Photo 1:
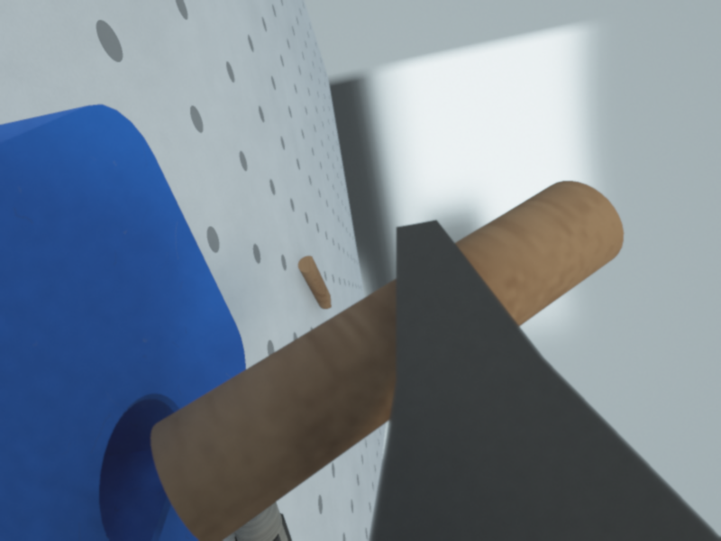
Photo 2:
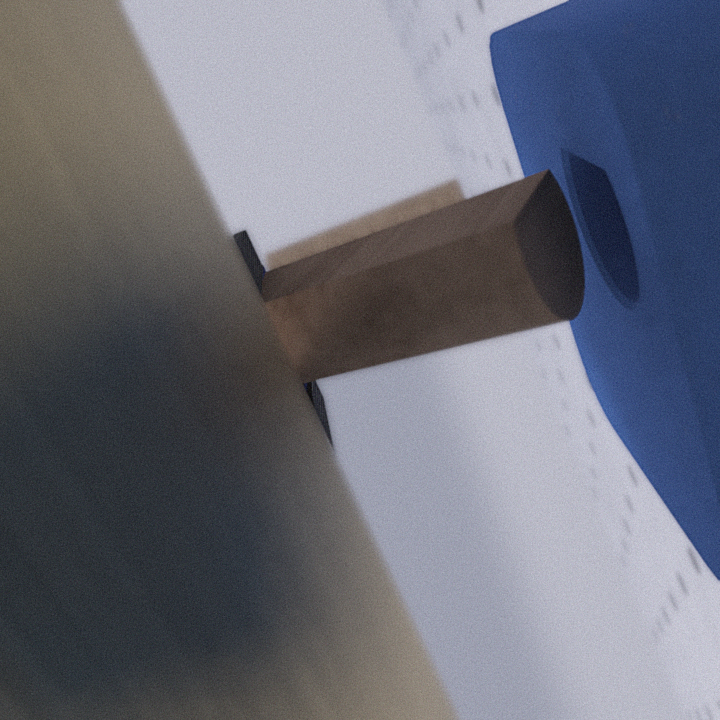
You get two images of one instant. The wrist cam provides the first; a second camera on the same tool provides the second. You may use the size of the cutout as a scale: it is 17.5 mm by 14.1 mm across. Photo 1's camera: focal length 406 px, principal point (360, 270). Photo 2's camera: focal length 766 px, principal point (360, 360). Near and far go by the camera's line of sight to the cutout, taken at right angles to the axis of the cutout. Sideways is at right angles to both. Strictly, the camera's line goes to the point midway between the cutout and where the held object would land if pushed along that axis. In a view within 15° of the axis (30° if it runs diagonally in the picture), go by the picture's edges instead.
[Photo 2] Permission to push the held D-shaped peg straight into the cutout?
Not yet. Swing the held D-shaped peg's tail end 4 deg toward the bottom of the picture and 28 deg to the near side, pivoting on its tip. Move the held D-shaped peg 1.8 mm to the far side. Then guide it straight in.
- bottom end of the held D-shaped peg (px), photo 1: (187, 481)
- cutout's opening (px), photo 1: (153, 470)
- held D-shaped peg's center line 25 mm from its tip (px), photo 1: (358, 368)
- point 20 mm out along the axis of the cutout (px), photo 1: (308, 448)
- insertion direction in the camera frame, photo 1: [-0.98, 0.17, 0.08]
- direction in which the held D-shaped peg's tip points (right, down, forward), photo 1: [-0.83, 0.48, -0.27]
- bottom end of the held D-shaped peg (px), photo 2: (550, 237)
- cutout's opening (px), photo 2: (597, 217)
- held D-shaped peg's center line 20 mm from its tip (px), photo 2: (376, 290)
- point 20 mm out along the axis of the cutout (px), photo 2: (398, 293)
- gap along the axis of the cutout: 4.9 mm
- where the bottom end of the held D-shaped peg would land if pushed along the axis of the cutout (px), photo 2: (602, 217)
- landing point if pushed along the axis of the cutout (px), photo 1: (149, 486)
